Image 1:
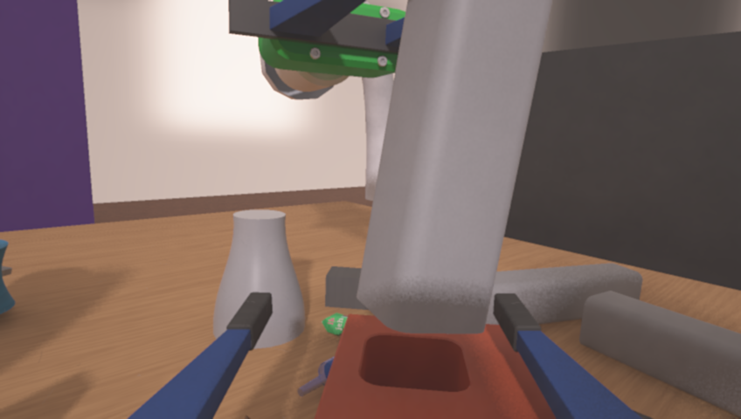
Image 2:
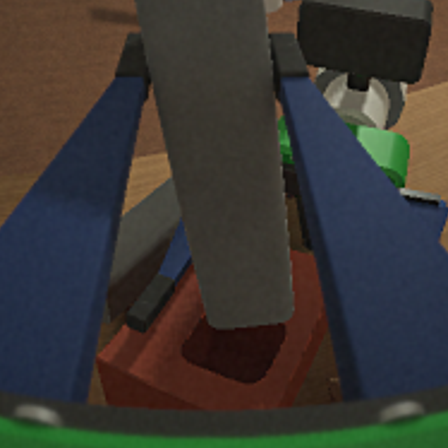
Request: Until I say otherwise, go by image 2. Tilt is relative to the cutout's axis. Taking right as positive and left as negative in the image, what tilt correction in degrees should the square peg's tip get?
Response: -8°
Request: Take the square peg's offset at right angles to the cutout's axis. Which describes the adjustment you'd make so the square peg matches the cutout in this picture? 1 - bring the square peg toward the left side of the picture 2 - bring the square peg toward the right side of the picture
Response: 1
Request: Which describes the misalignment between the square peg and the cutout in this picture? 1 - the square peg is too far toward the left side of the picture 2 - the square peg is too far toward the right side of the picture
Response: 2
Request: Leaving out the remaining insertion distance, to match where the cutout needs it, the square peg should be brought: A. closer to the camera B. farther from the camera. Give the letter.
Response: A
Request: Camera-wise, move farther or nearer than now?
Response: Nearer
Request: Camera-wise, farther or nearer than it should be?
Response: Farther
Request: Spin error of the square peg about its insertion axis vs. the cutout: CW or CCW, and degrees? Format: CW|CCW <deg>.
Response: CCW 26
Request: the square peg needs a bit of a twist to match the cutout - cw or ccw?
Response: cw
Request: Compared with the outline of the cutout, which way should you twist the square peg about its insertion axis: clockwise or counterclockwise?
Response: Twist it clockwise.
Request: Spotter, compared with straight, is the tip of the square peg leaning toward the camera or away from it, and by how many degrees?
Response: Away from the camera, 2°
